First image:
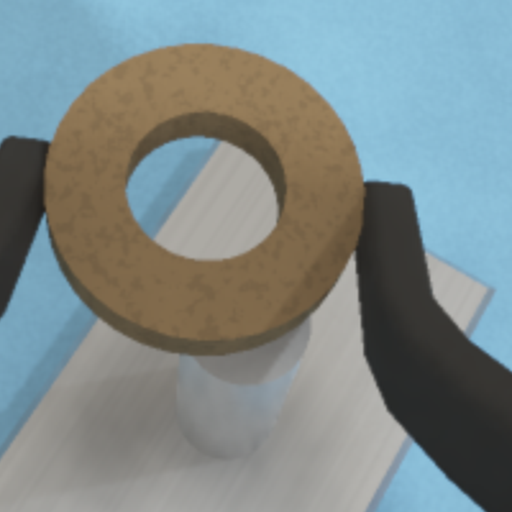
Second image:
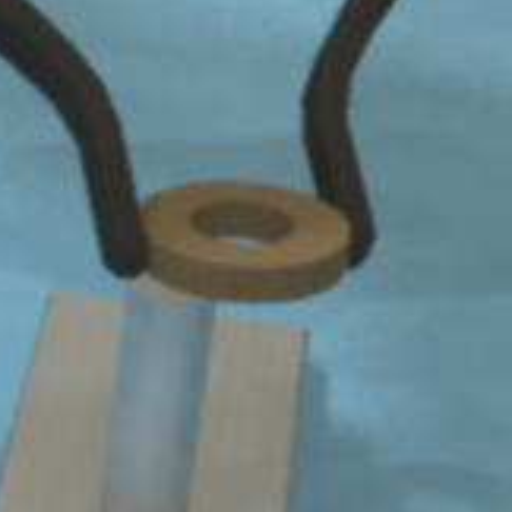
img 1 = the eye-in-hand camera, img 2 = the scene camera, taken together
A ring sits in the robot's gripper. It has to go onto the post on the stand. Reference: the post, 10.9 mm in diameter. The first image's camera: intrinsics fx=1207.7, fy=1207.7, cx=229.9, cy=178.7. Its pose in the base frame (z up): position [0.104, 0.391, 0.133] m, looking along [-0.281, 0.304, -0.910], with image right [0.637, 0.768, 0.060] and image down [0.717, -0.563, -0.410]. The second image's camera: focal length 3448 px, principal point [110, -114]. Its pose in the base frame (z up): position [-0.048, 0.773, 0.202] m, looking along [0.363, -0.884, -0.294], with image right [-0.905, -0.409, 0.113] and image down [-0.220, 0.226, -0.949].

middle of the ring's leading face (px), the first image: [201, 207]
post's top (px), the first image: [246, 322]
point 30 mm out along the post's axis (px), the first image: [282, 174]
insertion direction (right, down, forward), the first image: [-0.06, 0.41, 0.91]
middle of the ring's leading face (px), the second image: [239, 259]
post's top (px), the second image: [172, 286]
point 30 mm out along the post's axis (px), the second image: [202, 51]
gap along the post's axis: 6 mm
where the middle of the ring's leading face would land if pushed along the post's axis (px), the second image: [233, 310]
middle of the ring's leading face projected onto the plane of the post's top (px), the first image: [198, 236]
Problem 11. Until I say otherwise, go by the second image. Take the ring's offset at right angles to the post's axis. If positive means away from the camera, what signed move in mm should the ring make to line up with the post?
+5 mm
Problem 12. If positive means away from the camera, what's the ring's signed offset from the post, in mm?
-5 mm
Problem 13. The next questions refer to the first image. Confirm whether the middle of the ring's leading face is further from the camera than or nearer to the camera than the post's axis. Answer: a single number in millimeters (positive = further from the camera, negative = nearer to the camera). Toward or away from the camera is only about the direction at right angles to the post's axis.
+7
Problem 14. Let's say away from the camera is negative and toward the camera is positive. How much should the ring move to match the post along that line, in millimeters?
+7 mm
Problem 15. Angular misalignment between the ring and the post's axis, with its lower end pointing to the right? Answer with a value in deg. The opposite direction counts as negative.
-3
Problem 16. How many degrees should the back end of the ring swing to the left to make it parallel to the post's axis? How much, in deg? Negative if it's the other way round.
+3
